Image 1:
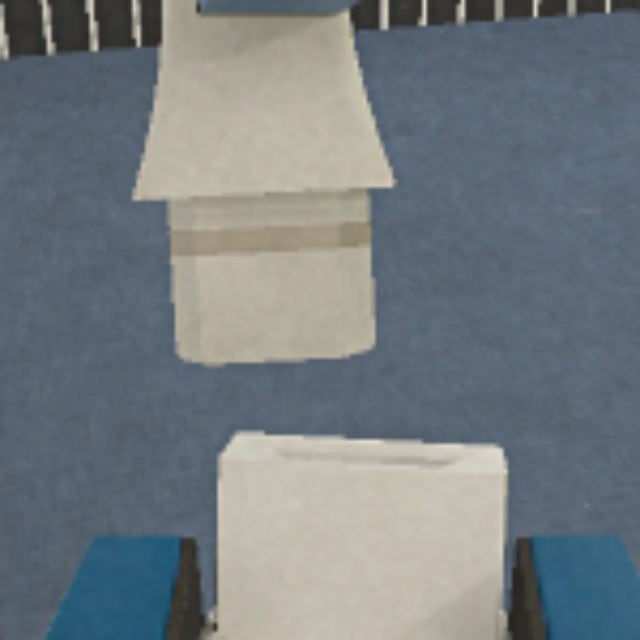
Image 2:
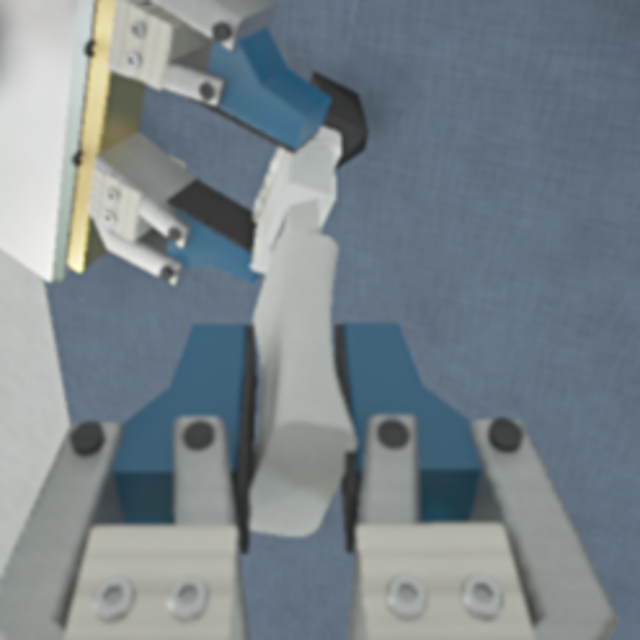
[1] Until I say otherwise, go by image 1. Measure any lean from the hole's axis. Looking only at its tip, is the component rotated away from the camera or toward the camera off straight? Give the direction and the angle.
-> Toward the camera, 2°

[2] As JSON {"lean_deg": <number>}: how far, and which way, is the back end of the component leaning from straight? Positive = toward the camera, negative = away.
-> {"lean_deg": -2}

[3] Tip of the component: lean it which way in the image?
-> Left

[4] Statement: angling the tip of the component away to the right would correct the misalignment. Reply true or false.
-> false

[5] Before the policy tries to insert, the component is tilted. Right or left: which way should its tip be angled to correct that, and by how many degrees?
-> Left, 5 degrees

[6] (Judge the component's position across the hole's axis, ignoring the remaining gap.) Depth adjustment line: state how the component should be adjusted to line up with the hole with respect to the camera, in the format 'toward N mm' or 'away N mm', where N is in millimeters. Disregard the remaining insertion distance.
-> away 1.4 mm

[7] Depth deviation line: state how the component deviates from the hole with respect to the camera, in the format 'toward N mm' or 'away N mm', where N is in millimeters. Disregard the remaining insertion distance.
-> toward 1.4 mm

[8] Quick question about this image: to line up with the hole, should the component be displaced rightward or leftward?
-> It should be displaced rightward.

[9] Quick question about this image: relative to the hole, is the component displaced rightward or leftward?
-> It's displaced leftward.

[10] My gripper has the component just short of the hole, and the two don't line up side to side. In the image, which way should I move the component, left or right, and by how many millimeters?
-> Right, 9.6 mm
